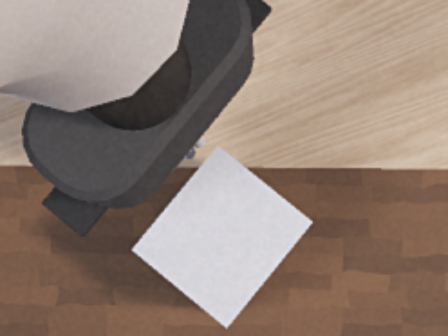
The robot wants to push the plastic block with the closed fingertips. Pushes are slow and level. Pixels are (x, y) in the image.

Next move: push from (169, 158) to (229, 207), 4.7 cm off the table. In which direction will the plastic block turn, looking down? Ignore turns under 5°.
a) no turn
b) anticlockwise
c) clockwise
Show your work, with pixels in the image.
In the image, it goes mostly right.
The center of mass is at (227, 237).
The push's line passes above the center of mass.
Pushing right, above the center of mass, turns it clockwise.
Answer: c
